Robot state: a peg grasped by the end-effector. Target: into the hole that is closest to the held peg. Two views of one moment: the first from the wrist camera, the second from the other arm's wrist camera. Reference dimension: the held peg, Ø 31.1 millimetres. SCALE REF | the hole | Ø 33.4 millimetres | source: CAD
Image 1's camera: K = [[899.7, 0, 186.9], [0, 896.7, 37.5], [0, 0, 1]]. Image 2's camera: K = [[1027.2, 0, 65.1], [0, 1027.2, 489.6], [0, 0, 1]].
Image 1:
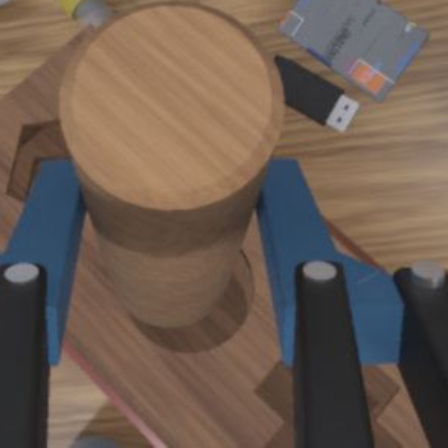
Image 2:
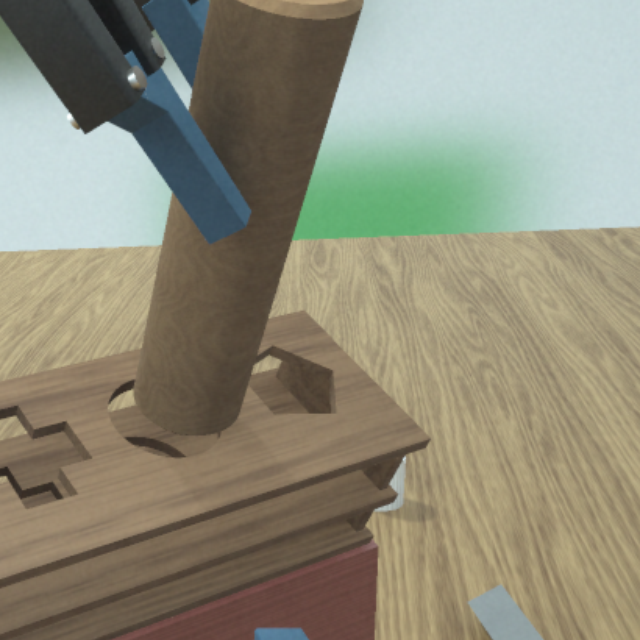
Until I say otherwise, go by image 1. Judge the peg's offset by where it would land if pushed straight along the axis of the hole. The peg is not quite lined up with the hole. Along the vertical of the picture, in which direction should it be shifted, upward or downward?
Downward
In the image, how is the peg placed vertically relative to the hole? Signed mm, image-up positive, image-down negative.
+4 mm
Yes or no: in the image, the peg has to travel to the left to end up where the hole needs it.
No
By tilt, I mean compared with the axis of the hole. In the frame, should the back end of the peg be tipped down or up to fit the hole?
up
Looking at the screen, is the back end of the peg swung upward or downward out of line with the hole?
downward
